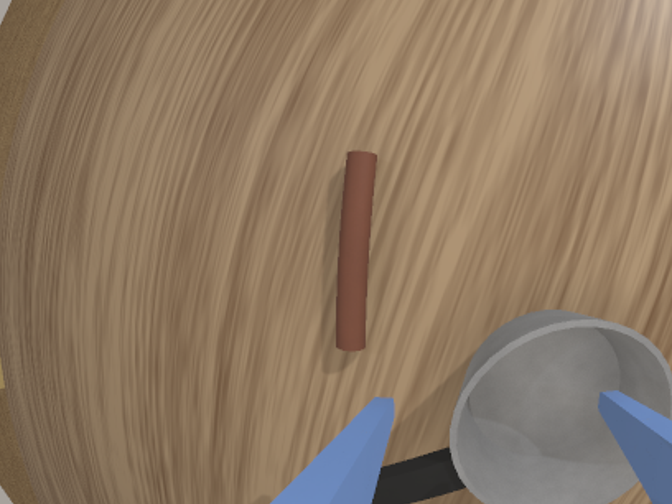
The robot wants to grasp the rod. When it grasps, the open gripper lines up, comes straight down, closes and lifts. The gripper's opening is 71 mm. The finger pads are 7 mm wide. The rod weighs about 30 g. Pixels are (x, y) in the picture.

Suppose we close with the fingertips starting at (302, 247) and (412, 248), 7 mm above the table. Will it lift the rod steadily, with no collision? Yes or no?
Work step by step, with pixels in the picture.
Way in: clear.
The fingers overlap it by 12 mm from their tips.
Width at the pads: 19 mm
Once gripped, the pads press on it head-on.
Weight: about 30 g
Center of mass: (353, 251), 2 mm horizontally from the middle of where it's gripped
The pads can hold that.
Answer: Yes
